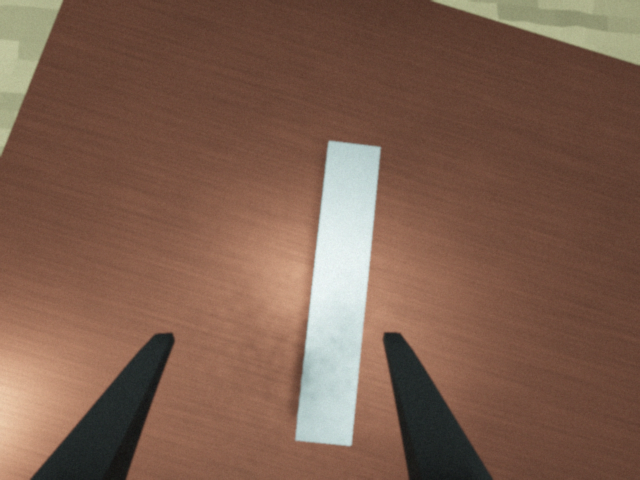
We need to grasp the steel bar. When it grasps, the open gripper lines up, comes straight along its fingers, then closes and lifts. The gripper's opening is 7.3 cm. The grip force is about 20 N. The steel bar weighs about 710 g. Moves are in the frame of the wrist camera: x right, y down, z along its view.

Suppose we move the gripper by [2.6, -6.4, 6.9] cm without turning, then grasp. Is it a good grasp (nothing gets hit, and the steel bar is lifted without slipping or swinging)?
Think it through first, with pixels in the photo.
Open fingertips: [275, 185] and [405, 186]
Their height above the table: 1.2 cm
Way in: clear.
The fingers overlap it by 1.3 cm from their tips.
Width at the pads: 2.8 cm
Once gripped, the pads press on it about 5° from head-on.
Weight: about 710 g
Center of mass: [337, 286]
That's more twist than the pads can resist.
Answer: No.

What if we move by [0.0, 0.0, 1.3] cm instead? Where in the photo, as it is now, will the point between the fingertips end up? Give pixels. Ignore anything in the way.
[283, 325]

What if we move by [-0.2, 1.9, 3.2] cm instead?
[283, 358]

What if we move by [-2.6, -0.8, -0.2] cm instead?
[205, 315]

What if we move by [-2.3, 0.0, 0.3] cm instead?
[217, 333]

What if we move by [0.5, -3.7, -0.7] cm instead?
[292, 228]

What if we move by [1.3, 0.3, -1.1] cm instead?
[317, 353]

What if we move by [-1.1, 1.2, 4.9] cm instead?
[268, 331]
